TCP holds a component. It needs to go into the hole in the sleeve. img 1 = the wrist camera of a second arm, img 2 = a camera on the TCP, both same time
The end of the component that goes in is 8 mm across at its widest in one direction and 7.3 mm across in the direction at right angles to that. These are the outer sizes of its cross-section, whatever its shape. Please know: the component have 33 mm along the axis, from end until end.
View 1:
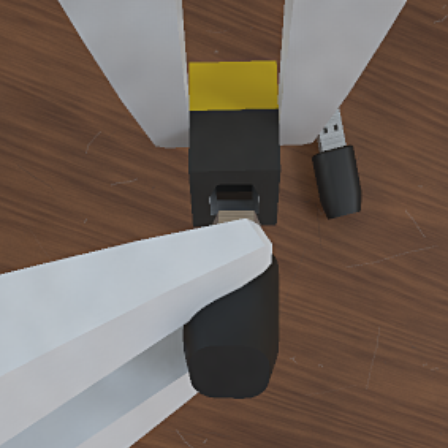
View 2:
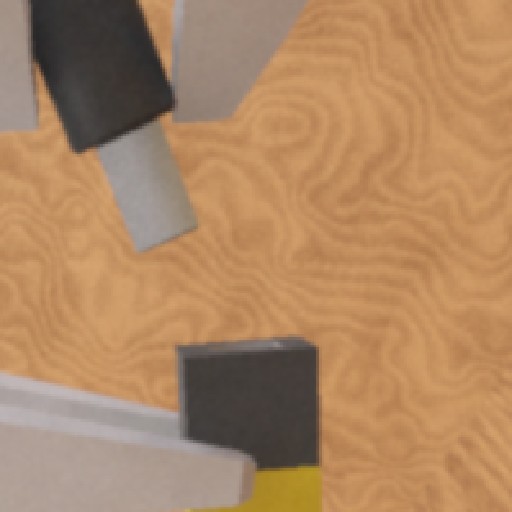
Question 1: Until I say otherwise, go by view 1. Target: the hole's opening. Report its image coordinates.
(234, 199)
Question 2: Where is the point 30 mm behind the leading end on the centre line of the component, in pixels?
(230, 356)
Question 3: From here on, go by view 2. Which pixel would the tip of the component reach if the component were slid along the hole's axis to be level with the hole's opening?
(173, 351)
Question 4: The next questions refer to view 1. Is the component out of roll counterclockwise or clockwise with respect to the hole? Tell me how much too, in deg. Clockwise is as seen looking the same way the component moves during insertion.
0°
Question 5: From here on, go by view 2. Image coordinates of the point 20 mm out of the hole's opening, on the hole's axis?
(236, 159)
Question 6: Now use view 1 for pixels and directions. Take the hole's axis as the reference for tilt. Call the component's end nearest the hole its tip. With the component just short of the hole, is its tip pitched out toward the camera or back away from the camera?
Back away from the camera
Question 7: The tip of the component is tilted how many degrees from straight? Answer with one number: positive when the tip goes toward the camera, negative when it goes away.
-19°
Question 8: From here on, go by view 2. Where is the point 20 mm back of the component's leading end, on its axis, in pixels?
(96, 58)
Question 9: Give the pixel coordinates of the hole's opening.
(243, 346)
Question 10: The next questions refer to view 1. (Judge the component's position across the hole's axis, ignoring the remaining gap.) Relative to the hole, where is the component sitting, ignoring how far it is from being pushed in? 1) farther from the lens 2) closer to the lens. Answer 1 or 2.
2
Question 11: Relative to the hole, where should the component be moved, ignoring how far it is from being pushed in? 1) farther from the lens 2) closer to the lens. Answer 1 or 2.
1
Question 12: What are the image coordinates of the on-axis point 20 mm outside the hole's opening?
(236, 298)
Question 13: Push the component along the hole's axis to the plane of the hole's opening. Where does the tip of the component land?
(235, 168)
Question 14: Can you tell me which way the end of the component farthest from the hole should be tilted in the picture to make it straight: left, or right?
Right
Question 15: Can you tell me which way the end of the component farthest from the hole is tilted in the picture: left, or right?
Left
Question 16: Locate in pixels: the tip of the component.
(236, 229)
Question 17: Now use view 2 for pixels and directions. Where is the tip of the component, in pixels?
(167, 239)
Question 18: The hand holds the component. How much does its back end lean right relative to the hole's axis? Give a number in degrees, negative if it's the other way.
-19
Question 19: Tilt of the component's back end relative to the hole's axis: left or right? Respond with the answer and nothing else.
Left
